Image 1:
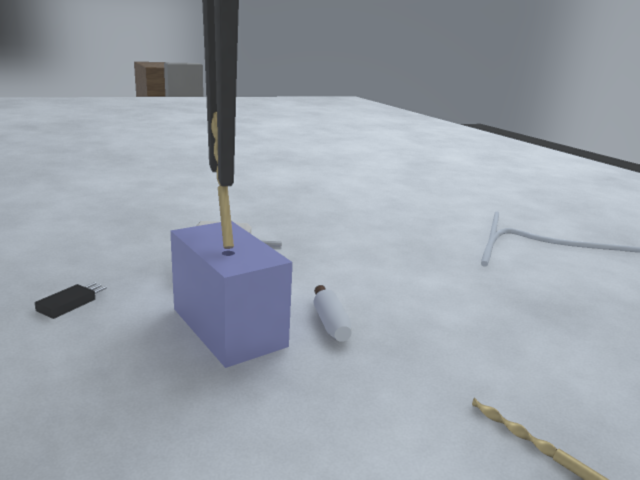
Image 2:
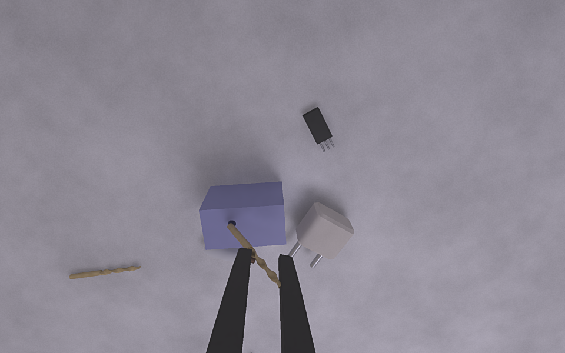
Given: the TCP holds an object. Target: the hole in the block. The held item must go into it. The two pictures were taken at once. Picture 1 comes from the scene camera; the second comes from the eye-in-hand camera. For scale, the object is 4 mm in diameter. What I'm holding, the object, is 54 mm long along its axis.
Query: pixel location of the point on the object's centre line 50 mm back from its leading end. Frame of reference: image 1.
[216, 124]

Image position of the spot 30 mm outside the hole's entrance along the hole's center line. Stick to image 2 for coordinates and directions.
[224, 253]

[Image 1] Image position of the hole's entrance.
[228, 253]

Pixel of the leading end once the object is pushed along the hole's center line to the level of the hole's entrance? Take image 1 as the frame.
[228, 254]

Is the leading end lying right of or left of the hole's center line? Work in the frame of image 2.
Left

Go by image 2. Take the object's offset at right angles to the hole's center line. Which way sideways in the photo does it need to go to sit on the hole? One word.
right

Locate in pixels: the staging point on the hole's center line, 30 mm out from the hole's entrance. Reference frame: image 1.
[227, 176]

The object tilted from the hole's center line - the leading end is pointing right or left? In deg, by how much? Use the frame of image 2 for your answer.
Left, 34°

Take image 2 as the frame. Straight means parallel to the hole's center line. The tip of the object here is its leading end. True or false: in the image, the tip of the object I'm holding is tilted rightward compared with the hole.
False

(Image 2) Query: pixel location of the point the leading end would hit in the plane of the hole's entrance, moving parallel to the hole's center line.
[230, 223]

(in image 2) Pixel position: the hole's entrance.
[231, 223]

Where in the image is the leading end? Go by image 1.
[228, 248]

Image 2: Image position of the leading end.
[229, 225]

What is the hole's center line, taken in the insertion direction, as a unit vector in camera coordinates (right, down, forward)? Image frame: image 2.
[-0.04, -0.36, 0.93]

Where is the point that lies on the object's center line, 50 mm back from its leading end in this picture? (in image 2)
[276, 280]
